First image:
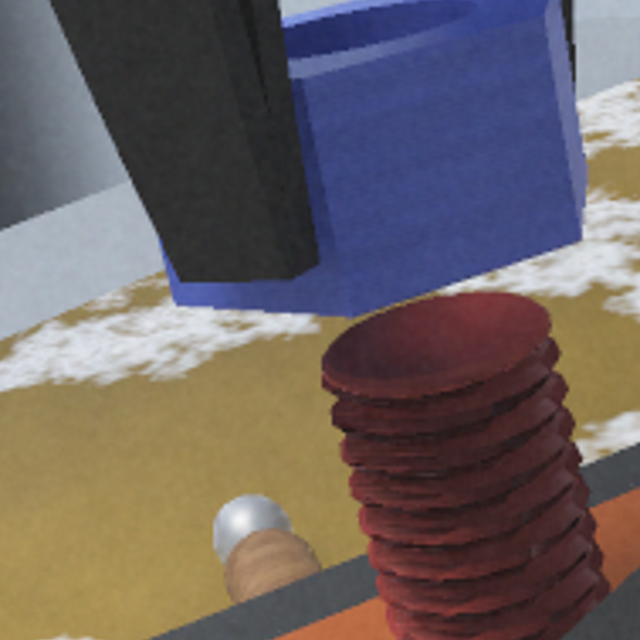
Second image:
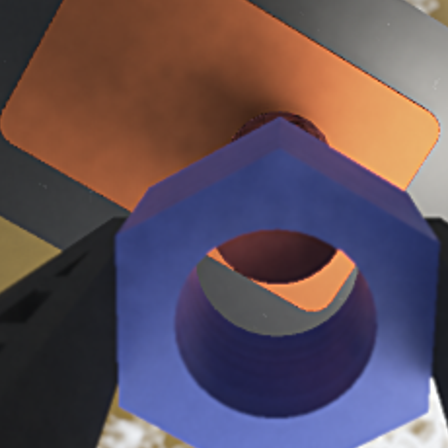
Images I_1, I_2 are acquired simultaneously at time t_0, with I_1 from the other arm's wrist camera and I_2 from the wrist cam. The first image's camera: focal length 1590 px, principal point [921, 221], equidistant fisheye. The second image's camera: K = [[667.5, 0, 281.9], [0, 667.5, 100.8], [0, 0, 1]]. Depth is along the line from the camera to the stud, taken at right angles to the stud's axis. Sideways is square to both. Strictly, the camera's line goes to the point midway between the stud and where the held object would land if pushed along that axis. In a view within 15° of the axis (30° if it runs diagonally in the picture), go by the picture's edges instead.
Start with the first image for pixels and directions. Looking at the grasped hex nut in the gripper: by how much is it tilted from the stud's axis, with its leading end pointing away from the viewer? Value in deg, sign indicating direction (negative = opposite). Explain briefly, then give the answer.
If it were straight, the grasped hex nut would be seen about 74° from end-on
It's seen about 74° from end-on
Its back end leans 74 - 74 = 0°
Answer: 0
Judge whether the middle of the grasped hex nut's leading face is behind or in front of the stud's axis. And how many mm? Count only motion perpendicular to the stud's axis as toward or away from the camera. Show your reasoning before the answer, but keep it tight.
The first image: leading end at [390, 238], stud at [433, 332]
The second image: leading end at [277, 260], stud at [277, 220]
Let g be the gap along the axis, d the offset away from the first image's camera, and s the offset to the right in the first image
s ≈ -2.1 mm
In the first image it looks 9.6 mm out along the axis: 0.94 g + 0.33 d = 9.6
In the second image it looks 0.0 mm across the axis (right is positive): -0.75 d - 0.66 s = 0.0
Solving: g = 9.6 mm, d = 1.8 mm
Answer: 1.8 mm behind
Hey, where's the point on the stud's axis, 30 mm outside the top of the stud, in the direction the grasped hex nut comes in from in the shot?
[372, 27]
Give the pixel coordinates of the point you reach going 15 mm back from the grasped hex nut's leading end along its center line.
[359, 85]
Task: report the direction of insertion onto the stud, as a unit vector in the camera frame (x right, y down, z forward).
[0.11, 0.94, 0.31]
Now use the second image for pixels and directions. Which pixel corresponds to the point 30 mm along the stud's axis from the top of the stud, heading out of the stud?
[276, 304]
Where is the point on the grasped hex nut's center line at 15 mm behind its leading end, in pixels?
[276, 305]
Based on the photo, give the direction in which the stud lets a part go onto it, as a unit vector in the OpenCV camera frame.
[0.00, -0.16, 0.99]
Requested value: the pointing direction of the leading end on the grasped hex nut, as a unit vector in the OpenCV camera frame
[0.00, -0.16, 0.99]
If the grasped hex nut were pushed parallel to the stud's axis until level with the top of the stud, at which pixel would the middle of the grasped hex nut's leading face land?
[277, 237]
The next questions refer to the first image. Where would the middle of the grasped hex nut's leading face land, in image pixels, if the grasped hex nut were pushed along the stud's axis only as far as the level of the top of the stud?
[410, 331]
